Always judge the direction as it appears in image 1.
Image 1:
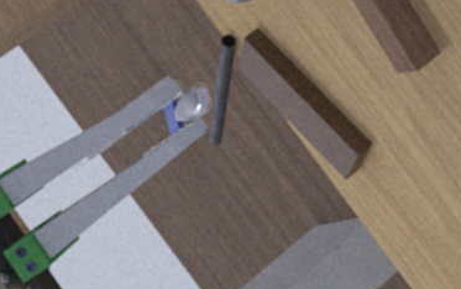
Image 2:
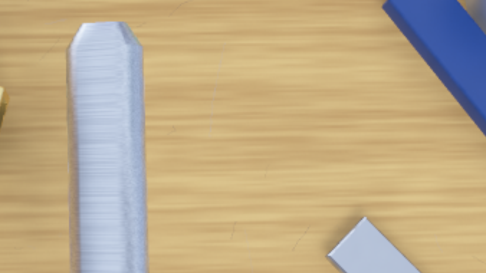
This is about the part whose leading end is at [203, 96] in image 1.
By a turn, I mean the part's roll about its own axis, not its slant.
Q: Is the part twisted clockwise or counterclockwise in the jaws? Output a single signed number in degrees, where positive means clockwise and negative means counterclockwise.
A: 20
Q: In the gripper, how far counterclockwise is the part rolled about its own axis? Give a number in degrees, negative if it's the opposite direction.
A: -20
